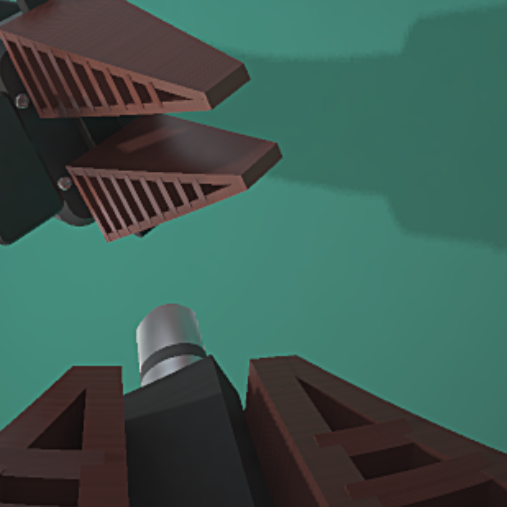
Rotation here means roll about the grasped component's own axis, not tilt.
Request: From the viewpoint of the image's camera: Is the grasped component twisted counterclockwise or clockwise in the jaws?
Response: counterclockwise

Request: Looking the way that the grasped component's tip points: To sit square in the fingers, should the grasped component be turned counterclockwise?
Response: no

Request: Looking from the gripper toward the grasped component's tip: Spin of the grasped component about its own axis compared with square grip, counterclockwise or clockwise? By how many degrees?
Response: counterclockwise, 30°

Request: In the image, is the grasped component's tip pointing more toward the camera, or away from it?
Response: away
